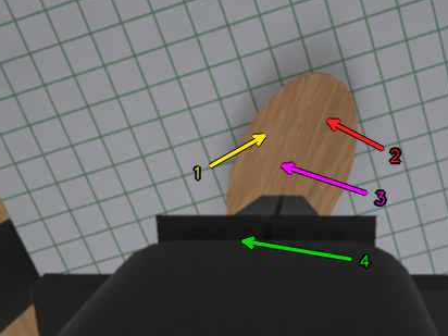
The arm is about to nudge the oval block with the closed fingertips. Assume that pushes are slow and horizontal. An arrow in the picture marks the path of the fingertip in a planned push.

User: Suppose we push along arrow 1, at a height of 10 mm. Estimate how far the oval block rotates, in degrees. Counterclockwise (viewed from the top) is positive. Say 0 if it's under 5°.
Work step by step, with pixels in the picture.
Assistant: The push goes from (210, 165) to (263, 136).
In the picture, it goes mostly right.
The center of mass is at (291, 168).
The push's line passes above the center of mass.
Pushing right, above the center of mass, turns it clockwise.
Answer: -19
